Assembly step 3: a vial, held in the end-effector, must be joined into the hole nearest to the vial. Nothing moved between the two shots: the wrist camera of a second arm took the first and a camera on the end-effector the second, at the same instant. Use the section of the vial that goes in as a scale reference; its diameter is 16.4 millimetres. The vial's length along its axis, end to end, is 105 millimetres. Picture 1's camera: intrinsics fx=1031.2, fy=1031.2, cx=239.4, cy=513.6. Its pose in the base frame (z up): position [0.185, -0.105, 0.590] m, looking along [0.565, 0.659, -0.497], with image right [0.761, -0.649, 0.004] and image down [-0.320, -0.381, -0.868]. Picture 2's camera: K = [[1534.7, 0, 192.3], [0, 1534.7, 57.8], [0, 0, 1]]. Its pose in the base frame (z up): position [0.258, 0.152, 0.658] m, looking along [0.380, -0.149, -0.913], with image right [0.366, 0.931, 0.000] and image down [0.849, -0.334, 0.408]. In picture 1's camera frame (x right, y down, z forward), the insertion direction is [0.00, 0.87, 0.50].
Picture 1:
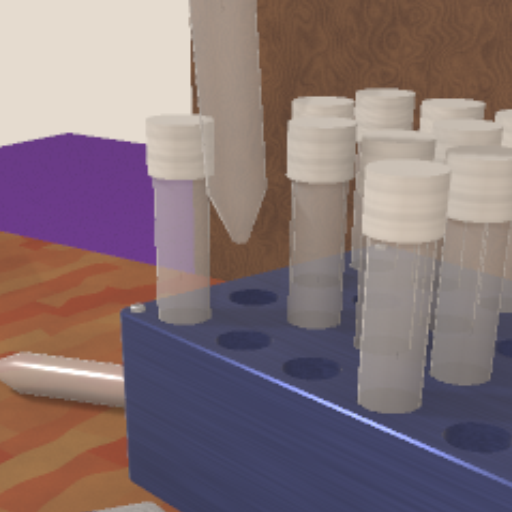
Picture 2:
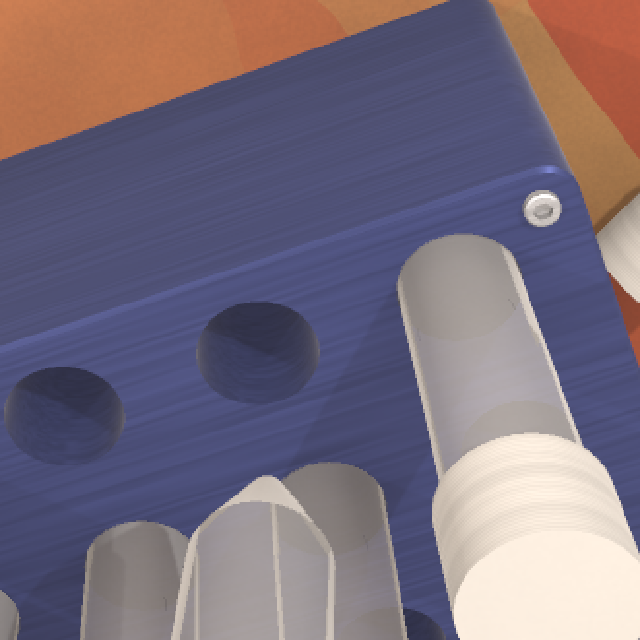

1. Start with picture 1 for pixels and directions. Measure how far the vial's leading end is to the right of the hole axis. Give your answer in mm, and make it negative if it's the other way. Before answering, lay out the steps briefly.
Leading end at [240, 240], hole at [244, 340]
Gap along the axis ≈ 29.6 mm
Pushed straight in, it lands at [240, 340]
Its miss has a component of 4.0 px to the left
Scale that way ≈ 3.38 px/mm
Offset = 4.0 / 3.38 = 1.2 mm
Answer: -1.2
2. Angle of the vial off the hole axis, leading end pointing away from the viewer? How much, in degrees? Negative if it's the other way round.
8
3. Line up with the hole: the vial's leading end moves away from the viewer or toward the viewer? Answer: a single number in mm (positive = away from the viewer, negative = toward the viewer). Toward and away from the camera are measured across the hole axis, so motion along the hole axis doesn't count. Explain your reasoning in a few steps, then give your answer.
Picture 1: leading end at [240, 240], hole at [244, 340]
Picture 2: leading end at [267, 490], hole at [257, 353]
Let g be the gap along the axis, d the offset away from picture 1's camera, and s the offset to the right in picture 1
s ≈ -1.2 mm
In picture 1 it looks 27.7 mm out along the axis: 0.94 g + 0.35 d = 27.7
In picture 2 it looks 0.1 mm across the axis (right is positive): 0.92 d - 0.4 s = 0.1
Solving: g = 29.6 mm, d = -0.4 mm
Answer: 0.4
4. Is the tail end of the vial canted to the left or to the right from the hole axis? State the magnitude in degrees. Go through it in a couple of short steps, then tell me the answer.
Leading end at [240, 240]
50 mm back along its center line: [226, 52]
If it were straight, that would be at [241, 46]
The difference has a component of 15.2 px to the left
At about 3.92 px/mm, that's 15.2 / 3.92 = 3.9 mm
Its tail end leans asin(3.9 / 50) = 4° that way, so its leading end points to the right
Answer: 4° left
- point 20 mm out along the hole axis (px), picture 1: [244, 273]
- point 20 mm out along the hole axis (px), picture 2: [264, 447]
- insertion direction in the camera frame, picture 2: [0.00, -0.41, 0.91]
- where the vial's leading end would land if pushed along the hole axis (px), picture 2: [258, 346]
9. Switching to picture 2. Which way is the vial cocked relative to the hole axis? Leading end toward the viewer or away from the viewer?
away
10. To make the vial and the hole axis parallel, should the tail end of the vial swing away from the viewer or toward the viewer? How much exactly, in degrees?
7° away
